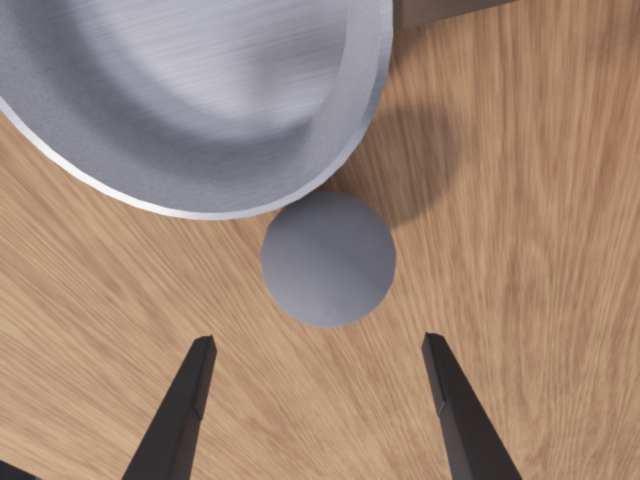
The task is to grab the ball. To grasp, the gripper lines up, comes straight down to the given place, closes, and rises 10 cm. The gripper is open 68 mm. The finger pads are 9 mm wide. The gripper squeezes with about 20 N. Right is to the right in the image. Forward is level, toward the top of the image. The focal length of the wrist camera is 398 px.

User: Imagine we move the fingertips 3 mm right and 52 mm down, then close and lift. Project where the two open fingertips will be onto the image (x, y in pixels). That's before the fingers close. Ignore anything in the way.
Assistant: [244, 238] and [403, 236]

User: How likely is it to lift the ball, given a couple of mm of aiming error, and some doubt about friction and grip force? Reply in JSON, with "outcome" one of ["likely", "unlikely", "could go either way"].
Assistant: {"outcome": "could go either way"}

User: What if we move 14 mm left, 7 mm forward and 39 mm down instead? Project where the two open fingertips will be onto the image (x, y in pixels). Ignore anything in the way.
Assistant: [193, 247] and [368, 245]

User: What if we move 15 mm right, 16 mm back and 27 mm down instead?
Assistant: [272, 309] and [439, 307]

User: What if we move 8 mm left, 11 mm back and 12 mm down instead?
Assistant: [204, 333] and [389, 331]

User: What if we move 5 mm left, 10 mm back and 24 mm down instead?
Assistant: [217, 304] and [392, 302]

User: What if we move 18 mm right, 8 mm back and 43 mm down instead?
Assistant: [281, 267] and [441, 265]

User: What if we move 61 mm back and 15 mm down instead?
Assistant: [244, 394] and [393, 392]

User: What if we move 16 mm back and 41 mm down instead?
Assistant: [239, 283] and [397, 281]
